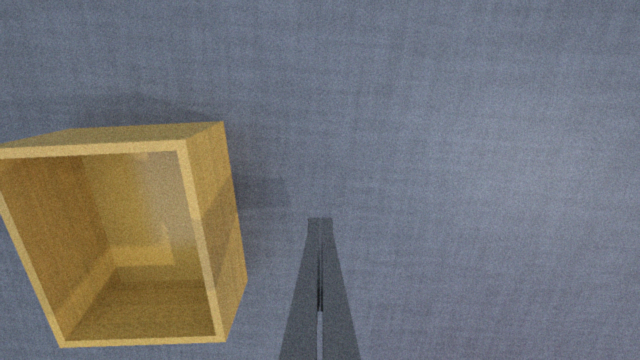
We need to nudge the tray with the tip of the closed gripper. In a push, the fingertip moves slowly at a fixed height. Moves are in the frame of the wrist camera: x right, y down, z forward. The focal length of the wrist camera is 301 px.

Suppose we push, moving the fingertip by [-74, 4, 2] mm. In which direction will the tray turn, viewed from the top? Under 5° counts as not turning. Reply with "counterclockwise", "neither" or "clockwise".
neither

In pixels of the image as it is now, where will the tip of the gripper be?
[168, 236]

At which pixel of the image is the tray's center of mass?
[149, 226]

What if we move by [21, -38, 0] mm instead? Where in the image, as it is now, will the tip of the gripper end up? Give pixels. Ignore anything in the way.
[363, 150]

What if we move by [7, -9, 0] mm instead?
[335, 211]

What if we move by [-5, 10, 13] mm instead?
[310, 243]

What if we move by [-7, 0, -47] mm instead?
[299, 253]
